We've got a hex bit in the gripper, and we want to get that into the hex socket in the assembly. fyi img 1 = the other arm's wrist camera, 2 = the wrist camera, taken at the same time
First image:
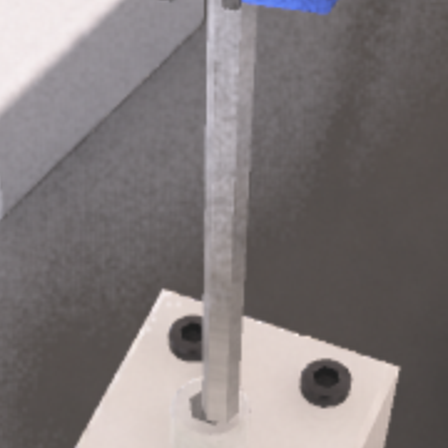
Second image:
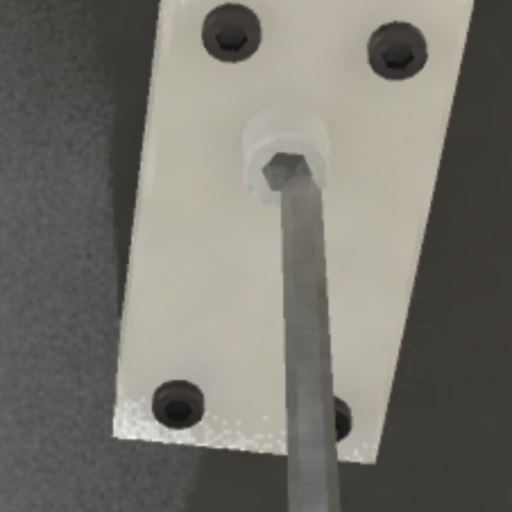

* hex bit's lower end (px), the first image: (220, 410)
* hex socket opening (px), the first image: (210, 405)
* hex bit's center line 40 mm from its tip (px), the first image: (231, 35)
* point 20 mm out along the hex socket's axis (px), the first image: (216, 249)
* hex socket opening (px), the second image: (287, 172)
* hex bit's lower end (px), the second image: (301, 190)
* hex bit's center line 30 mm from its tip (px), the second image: (310, 419)
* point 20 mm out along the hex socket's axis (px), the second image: (294, 317)
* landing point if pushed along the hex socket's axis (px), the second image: (300, 183)
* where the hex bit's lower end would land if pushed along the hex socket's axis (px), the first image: (219, 417)
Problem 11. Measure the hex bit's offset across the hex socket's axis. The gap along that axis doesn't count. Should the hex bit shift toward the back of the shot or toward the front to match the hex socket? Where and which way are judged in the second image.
Toward the front
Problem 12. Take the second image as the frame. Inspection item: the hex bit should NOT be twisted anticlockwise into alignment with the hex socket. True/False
True
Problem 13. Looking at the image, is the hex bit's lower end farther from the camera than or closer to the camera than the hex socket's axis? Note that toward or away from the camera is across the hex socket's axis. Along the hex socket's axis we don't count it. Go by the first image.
closer
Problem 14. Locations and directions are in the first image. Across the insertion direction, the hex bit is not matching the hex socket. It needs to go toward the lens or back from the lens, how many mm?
Back from the lens, 1.3 mm.
